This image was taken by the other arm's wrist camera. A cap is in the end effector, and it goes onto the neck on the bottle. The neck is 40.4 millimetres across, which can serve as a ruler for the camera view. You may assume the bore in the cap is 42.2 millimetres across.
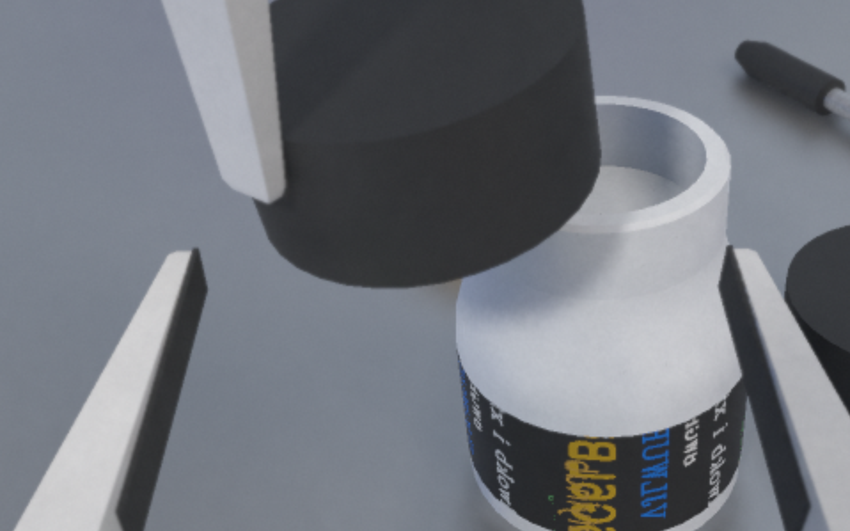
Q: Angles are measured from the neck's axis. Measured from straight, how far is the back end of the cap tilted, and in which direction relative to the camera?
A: 4°, toward the camera
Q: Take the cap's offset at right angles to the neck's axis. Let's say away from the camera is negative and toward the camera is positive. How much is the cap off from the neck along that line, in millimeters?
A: +21.9 mm
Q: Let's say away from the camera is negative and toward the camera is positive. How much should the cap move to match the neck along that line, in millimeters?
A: -21.9 mm
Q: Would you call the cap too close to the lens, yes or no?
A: Yes
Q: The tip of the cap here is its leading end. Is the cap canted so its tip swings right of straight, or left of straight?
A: Right
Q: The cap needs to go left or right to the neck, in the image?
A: Right
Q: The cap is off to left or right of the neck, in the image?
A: Left
